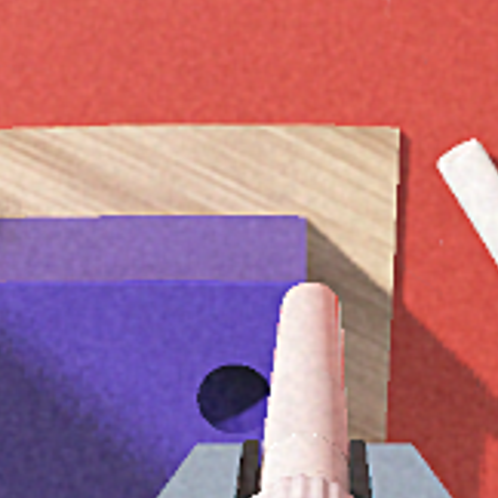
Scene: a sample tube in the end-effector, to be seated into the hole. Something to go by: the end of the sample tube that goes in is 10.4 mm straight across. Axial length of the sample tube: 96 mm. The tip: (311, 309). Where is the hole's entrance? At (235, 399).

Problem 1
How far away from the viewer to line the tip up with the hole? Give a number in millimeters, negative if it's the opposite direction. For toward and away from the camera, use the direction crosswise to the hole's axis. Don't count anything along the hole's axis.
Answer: 18.6
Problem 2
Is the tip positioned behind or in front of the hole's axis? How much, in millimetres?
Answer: In front, 18.6 mm
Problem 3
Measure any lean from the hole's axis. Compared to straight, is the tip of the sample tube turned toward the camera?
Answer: No
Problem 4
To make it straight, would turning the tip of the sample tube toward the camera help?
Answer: Yes
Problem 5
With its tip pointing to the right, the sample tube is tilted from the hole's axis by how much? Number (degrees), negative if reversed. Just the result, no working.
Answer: 1
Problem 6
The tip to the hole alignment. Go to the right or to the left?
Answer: Left
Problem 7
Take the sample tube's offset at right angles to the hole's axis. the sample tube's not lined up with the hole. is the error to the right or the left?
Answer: to the right
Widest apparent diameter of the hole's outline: 76 px
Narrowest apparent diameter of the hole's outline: 69 px
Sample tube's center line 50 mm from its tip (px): (307, 411)
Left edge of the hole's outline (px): (197, 397)
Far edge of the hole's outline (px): (233, 434)
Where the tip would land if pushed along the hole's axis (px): (311, 306)
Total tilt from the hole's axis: 3°
